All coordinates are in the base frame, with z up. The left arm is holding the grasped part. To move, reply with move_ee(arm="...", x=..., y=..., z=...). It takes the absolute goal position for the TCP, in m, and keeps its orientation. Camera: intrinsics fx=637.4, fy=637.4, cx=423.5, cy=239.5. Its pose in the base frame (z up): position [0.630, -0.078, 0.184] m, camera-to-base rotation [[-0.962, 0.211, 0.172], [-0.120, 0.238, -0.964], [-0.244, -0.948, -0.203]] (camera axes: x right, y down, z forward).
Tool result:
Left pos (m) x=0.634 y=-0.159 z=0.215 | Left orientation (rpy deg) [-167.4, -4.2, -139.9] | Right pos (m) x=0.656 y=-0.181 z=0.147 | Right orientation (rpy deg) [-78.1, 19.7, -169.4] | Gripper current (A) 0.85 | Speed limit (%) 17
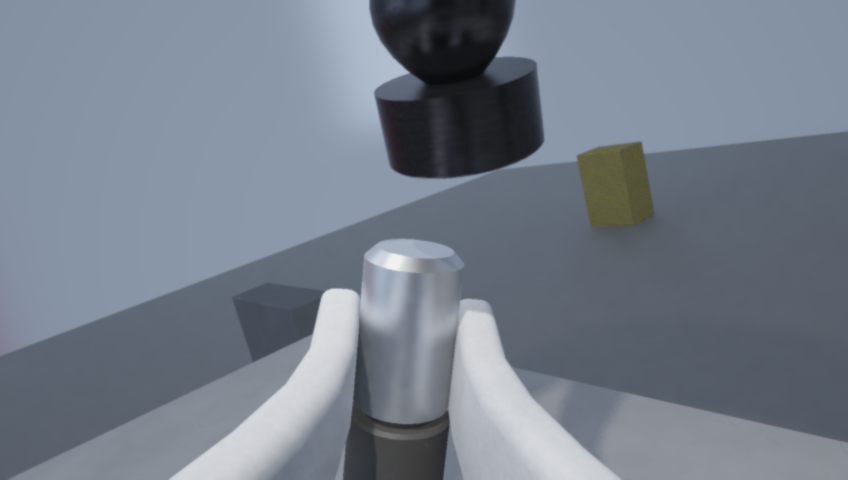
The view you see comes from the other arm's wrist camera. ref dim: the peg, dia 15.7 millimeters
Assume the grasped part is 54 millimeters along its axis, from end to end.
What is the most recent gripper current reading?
0.85 A
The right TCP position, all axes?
x=0.656 y=-0.181 z=0.147
